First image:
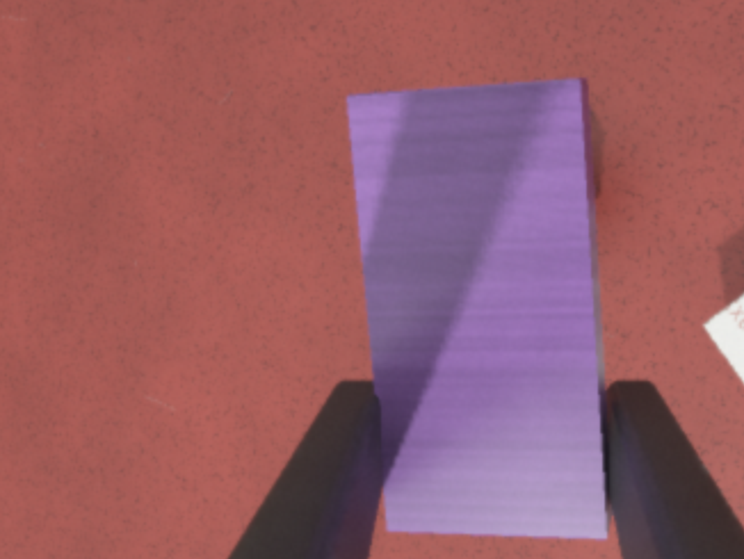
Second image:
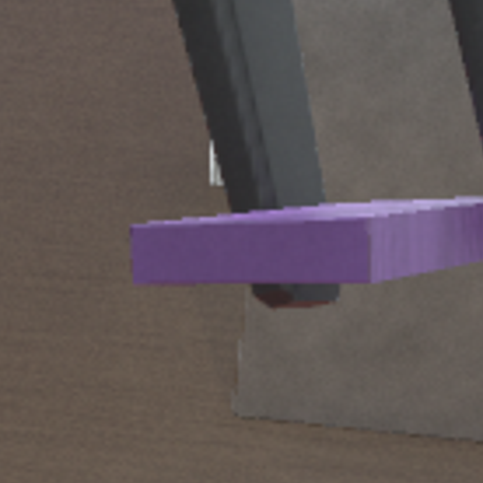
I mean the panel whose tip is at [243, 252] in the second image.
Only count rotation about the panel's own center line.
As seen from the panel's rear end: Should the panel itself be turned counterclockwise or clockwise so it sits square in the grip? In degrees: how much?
clockwise, 13°
